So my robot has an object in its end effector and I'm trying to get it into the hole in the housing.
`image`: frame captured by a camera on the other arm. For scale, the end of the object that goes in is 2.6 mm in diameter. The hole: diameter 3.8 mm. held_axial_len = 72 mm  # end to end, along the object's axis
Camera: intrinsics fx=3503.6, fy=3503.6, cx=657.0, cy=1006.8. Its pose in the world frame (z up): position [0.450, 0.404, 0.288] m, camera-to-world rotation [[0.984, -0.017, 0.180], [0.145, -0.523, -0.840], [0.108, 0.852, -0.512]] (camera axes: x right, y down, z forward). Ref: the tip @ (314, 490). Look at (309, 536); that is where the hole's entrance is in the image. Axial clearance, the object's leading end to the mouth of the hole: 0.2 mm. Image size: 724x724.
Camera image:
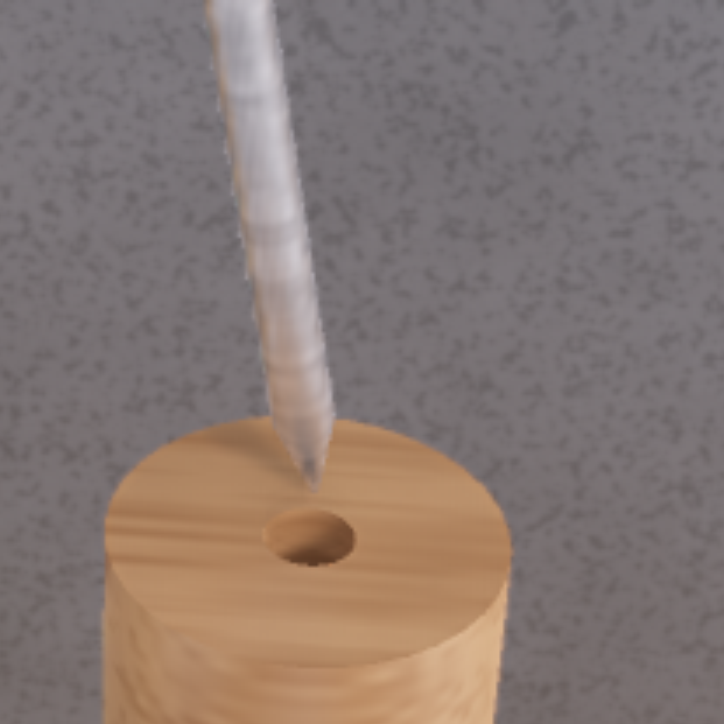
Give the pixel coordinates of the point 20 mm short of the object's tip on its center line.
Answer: (249, 77)
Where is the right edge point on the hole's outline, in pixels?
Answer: (355, 540)
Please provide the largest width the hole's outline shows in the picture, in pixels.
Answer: 92 px
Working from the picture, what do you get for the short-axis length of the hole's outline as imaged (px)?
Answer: 57 px
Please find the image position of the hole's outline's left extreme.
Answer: (263, 533)
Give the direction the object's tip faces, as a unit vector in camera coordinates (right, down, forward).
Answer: [0.05, 0.64, 0.76]
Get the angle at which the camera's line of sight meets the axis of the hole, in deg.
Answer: 52°
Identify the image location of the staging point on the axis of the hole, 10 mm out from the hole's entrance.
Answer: (321, 330)
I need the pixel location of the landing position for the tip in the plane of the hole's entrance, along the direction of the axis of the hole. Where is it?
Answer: (314, 493)
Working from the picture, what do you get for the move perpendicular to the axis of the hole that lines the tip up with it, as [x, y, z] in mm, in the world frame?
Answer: [-0.4, 0.6, 2.8]
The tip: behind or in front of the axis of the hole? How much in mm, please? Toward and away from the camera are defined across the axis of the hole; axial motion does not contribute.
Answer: behind, 2.9 mm
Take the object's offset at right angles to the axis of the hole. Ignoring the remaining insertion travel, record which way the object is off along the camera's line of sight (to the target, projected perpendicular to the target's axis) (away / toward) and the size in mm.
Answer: Away, 2.9 mm
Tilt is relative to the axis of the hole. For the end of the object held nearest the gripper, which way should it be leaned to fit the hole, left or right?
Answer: right
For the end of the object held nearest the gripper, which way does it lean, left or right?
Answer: left
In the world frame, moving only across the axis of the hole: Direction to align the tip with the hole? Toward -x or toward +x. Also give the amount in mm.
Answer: -x, 0.4 mm
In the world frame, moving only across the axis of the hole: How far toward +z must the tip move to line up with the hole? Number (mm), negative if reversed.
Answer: 2.8
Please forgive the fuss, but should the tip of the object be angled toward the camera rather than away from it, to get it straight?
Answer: Yes
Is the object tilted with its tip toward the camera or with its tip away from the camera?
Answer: It's tilted 4° with its tip away from the camera.
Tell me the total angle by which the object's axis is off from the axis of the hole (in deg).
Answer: 10°
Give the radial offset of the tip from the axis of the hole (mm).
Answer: 2.9 mm
